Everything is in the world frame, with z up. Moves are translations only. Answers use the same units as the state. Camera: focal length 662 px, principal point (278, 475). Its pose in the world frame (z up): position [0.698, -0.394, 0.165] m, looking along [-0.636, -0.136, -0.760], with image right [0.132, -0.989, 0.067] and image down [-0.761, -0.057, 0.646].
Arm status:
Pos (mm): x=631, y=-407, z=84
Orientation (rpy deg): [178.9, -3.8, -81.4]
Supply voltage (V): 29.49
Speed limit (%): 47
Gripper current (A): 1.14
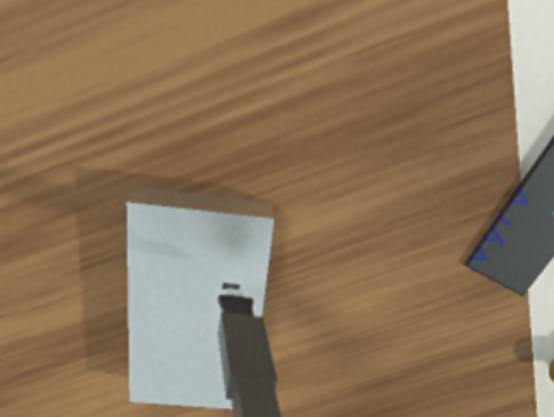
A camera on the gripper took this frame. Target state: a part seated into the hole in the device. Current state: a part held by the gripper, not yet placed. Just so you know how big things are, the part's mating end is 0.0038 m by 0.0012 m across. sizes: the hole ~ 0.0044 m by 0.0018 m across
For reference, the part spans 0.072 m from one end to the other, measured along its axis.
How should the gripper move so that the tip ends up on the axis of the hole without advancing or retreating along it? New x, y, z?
x=627, y=-407, z=84
